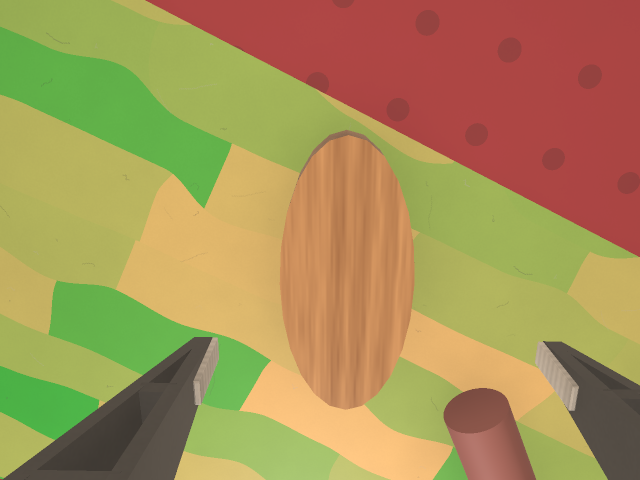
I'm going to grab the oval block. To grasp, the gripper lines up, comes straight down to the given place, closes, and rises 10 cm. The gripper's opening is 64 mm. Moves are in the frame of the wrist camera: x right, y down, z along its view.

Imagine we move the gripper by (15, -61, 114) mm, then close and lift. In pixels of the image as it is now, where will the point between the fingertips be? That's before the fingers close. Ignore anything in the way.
(381, 147)

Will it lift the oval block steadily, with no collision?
No

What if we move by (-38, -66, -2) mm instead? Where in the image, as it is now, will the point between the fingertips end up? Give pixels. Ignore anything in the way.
(185, 17)

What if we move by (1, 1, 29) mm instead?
(367, 329)

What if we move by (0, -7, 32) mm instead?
(363, 298)

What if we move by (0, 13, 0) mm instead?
(376, 413)
